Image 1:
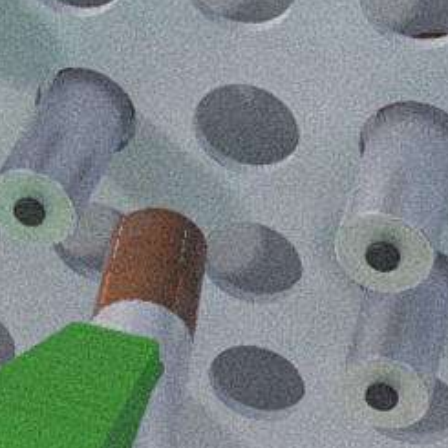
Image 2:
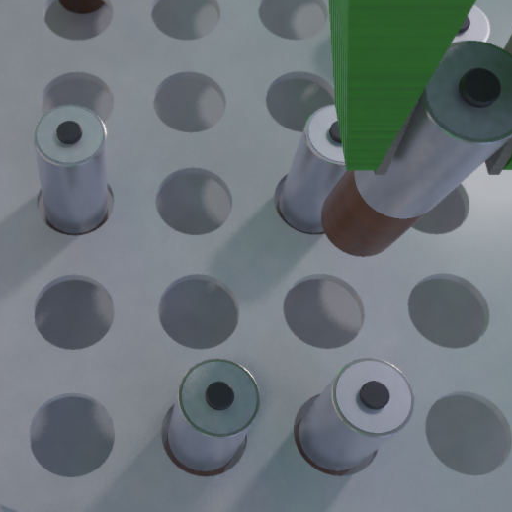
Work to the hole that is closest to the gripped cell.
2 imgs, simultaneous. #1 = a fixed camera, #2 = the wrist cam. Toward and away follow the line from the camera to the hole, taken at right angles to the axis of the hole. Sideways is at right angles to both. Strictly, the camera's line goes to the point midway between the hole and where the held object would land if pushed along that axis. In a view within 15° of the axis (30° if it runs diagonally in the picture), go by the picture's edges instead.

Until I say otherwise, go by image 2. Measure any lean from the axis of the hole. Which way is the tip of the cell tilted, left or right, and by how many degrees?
Left, 6 degrees
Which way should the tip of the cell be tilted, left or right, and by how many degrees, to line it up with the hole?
Right, 6 degrees
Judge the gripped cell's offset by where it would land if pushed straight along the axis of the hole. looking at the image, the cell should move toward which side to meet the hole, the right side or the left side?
the right side
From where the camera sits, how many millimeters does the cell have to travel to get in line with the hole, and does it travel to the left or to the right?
3 mm, to the right
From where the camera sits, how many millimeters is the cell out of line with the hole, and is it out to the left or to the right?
3 mm, to the left
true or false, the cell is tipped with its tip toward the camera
false
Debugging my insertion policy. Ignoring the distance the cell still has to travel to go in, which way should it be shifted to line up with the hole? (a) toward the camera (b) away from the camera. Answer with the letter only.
a
